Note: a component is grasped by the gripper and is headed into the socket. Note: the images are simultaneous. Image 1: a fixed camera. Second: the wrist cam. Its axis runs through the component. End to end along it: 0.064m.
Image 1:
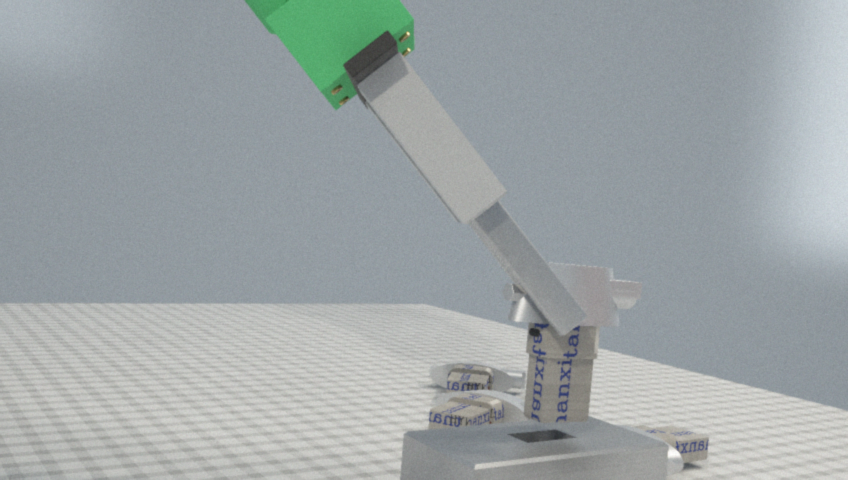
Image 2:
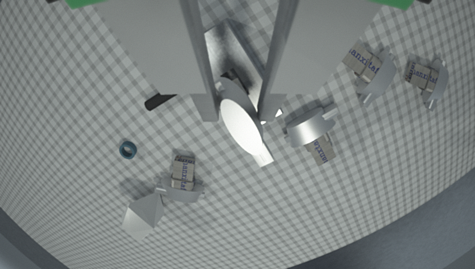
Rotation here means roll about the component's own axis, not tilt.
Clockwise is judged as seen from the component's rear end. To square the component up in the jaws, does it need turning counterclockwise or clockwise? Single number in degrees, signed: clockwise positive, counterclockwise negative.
+30
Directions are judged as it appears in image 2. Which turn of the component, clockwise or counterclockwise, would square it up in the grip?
Clockwise
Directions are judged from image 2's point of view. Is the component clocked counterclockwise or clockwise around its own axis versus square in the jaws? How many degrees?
Counterclockwise, 30°
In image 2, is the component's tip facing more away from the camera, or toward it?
Away
